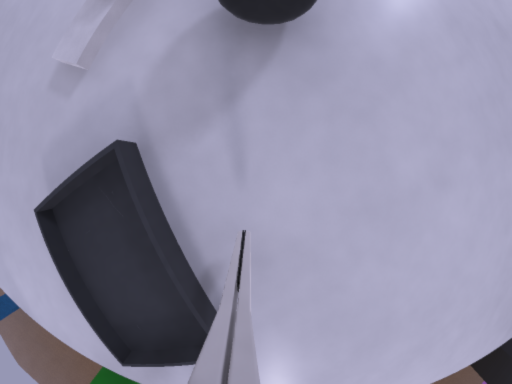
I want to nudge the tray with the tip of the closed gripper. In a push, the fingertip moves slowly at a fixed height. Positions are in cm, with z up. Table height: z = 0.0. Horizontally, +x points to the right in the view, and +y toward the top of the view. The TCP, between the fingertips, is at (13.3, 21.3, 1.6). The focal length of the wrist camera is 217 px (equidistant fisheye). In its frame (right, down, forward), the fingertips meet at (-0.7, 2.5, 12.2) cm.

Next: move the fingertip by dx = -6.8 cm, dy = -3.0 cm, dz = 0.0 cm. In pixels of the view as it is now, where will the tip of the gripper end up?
(146, 272)

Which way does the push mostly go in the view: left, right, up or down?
left

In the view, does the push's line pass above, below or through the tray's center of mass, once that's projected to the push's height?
Through it

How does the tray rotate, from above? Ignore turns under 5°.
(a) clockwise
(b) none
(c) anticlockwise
b

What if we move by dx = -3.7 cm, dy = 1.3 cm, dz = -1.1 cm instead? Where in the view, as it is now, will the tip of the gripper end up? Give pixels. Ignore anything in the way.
(188, 209)
